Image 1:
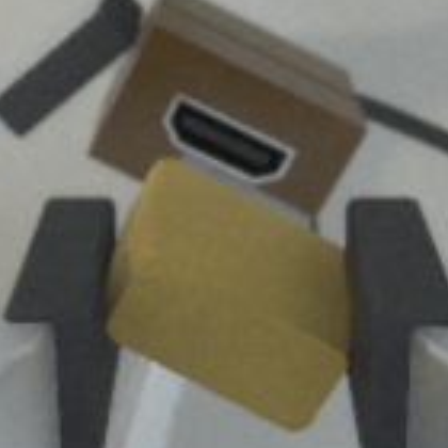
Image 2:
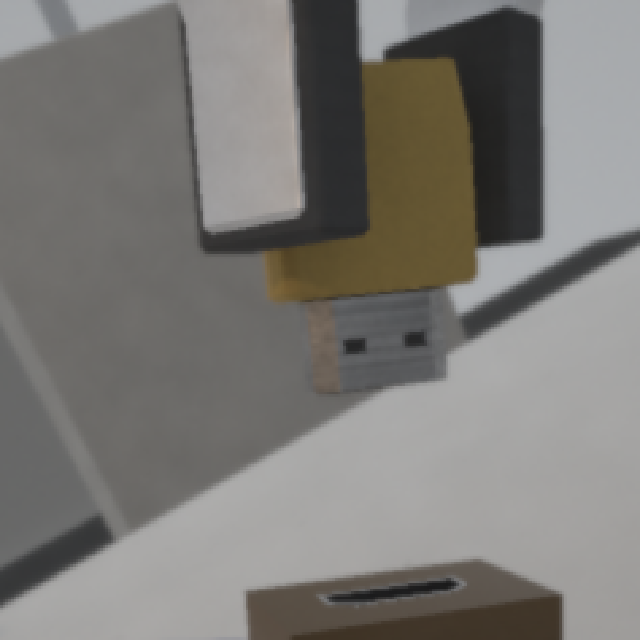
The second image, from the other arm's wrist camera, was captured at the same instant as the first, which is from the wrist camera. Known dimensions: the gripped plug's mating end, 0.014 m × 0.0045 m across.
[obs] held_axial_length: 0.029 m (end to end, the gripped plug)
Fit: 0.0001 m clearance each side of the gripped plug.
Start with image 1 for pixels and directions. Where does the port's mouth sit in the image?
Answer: (225, 143)
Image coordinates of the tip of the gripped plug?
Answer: (236, 201)
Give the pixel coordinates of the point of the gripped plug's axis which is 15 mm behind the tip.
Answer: (231, 267)
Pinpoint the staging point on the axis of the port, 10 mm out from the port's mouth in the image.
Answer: (225, 176)
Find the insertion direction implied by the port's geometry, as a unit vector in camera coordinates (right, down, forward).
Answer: [0.07, -0.29, 0.96]
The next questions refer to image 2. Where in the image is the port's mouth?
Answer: (396, 592)
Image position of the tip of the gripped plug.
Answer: (380, 387)
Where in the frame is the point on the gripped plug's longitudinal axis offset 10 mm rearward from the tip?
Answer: (372, 282)
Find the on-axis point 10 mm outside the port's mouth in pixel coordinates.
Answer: (391, 495)
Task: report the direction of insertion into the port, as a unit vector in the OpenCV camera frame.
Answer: [0.07, 0.97, 0.24]
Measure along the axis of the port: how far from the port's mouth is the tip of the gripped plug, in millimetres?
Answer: 20.7 mm
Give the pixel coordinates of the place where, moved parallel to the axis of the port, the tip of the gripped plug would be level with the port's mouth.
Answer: (390, 587)
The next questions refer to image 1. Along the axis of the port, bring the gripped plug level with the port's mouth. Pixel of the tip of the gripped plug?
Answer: (235, 129)
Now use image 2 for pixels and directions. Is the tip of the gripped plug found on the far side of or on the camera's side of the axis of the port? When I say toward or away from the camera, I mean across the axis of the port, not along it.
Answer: far side
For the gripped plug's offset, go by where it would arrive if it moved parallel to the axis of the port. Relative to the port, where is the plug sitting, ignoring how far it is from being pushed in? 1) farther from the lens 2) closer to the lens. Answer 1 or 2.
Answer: 1
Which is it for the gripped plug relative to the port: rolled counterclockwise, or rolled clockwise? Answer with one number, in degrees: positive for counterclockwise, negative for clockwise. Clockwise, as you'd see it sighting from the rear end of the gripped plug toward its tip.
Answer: -1
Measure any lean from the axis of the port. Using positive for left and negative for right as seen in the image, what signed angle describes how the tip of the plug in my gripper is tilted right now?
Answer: -2°
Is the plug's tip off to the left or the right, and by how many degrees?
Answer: The right, 2°
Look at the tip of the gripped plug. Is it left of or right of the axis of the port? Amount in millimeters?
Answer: 0.5 mm left
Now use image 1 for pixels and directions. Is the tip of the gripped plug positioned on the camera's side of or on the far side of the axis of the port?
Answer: camera's side
